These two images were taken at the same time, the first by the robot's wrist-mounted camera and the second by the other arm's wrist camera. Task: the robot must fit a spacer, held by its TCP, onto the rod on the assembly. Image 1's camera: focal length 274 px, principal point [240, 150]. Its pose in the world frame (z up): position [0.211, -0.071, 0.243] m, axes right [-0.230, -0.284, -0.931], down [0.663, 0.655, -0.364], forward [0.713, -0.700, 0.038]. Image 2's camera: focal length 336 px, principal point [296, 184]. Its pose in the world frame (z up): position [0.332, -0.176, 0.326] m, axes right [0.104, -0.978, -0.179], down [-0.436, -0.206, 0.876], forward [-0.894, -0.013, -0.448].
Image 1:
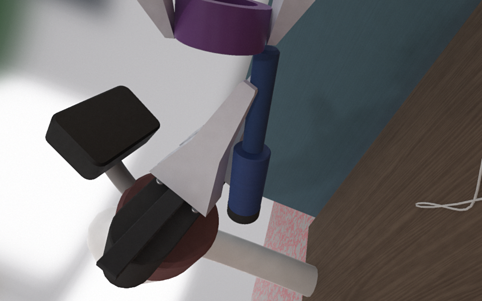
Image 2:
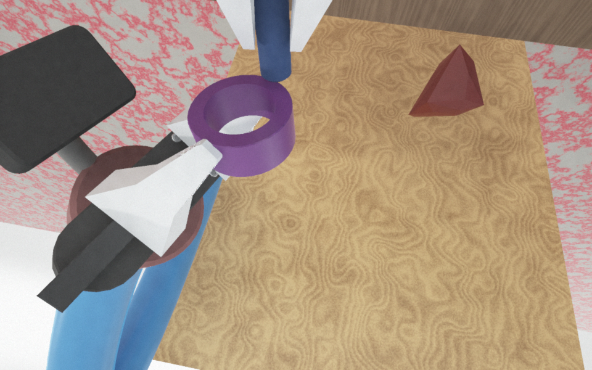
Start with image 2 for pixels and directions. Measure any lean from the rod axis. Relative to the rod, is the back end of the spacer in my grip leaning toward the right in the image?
Yes
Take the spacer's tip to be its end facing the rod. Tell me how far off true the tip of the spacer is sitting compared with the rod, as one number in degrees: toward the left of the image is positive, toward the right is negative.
3°
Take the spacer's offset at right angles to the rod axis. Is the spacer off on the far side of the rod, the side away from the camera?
No
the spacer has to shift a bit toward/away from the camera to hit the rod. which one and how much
away, 12.1 mm
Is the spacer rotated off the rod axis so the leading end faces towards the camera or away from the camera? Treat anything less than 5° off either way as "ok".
ok
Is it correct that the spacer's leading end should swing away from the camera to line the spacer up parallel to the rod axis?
Yes
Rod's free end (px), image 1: [267, 47]
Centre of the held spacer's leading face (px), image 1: [219, 41]
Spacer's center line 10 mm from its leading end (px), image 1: [223, 9]
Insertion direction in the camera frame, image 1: [-0.10, 0.81, 0.57]
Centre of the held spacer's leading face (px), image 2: [239, 107]
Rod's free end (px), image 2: [276, 75]
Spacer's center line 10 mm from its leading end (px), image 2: [246, 132]
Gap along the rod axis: 0.12 cm
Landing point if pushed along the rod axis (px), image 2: [239, 104]
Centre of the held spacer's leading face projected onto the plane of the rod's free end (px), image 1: [219, 45]
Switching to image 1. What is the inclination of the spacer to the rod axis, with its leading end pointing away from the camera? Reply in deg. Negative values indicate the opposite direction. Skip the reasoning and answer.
-1
